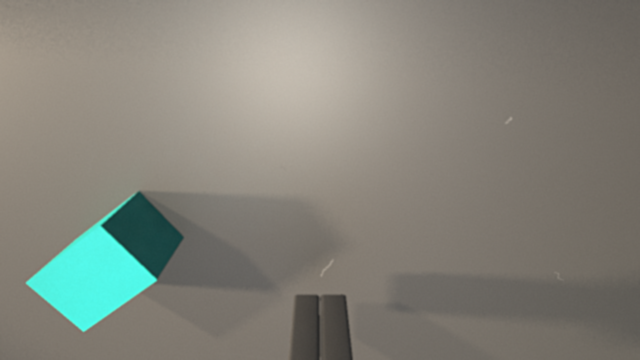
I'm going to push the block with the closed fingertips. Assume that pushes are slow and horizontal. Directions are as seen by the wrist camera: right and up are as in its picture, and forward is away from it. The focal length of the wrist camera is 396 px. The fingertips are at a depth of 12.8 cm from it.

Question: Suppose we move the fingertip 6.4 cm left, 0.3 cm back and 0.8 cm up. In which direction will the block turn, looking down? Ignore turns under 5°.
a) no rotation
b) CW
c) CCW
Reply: b
